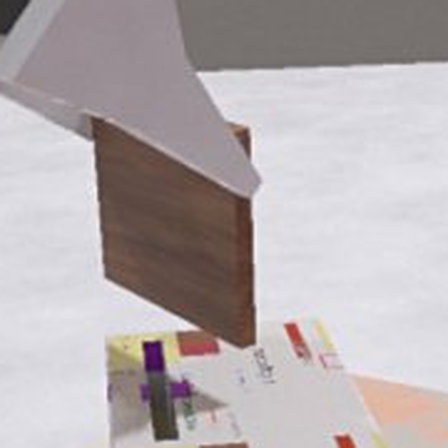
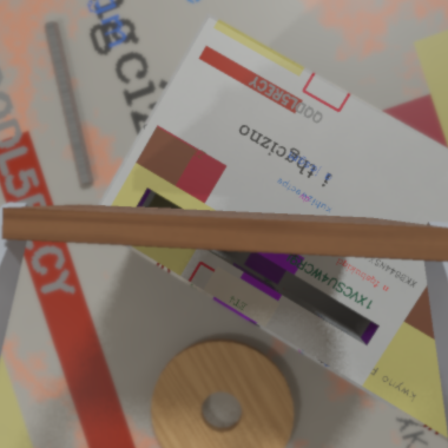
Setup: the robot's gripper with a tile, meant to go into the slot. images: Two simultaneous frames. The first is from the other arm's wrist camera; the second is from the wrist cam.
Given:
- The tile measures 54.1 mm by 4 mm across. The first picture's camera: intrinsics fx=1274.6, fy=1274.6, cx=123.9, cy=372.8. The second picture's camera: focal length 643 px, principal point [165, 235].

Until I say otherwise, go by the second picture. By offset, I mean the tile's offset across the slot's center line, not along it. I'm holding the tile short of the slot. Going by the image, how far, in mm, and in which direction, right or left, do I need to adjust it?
6.5 mm, right
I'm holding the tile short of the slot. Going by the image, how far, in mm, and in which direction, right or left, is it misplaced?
6.5 mm, left
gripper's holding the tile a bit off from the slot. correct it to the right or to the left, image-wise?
to the right
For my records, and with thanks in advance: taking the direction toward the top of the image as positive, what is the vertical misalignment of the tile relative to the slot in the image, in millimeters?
+9.3 mm
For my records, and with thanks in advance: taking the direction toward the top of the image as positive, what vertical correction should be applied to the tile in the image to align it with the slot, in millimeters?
-9.3 mm
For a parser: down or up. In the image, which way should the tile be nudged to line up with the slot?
down
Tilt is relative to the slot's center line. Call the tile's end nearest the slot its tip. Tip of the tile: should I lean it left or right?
Right.
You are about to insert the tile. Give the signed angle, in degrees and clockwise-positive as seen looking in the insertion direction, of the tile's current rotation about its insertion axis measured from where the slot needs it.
-28°
